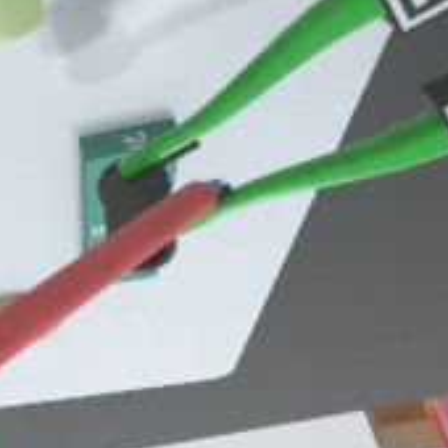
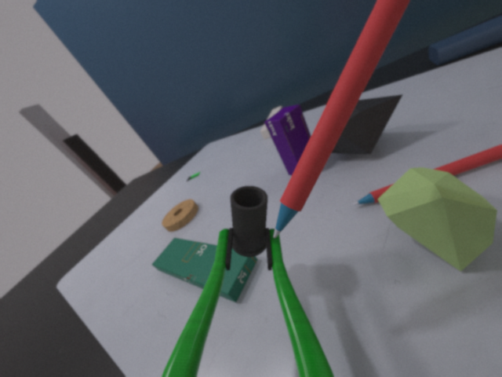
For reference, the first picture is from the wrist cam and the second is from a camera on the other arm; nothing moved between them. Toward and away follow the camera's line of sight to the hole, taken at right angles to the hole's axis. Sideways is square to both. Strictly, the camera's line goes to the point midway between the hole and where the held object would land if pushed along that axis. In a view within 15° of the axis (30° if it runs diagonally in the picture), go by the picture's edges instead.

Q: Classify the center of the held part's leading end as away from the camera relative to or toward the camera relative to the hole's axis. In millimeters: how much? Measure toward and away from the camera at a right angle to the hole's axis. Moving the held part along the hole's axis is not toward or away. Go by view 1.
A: Toward, 16.6 mm
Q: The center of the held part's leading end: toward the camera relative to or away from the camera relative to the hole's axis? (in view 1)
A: Toward
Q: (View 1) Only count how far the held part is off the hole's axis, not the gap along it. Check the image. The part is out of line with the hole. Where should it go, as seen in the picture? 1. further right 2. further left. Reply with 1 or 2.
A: 2
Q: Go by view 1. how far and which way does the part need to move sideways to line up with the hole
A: 21.3 mm left
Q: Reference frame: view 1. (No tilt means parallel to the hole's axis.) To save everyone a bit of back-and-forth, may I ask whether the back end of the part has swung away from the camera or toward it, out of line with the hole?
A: Toward
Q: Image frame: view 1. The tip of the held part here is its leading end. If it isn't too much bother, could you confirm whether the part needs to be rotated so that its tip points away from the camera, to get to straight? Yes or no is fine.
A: No
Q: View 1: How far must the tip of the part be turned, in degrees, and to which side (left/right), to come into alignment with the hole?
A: 31 degrees, left
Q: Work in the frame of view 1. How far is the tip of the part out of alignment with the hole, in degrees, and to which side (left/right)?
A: 31 degrees, right
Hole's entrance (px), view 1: [142, 247]
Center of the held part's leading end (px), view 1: [223, 179]
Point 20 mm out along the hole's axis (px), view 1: [149, 295]
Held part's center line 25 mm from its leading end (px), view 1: [170, 217]
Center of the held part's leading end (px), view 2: [274, 237]
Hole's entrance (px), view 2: [249, 196]
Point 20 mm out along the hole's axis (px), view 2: [248, 157]
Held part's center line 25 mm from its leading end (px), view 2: [307, 171]
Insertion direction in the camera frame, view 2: [0.00, 0.79, 0.61]
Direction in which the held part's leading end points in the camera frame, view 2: [-0.41, 0.89, 0.18]
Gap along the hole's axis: 2.9 mm
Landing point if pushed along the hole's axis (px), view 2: [273, 242]
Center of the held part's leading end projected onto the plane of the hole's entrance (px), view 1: [221, 173]
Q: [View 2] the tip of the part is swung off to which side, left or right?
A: left
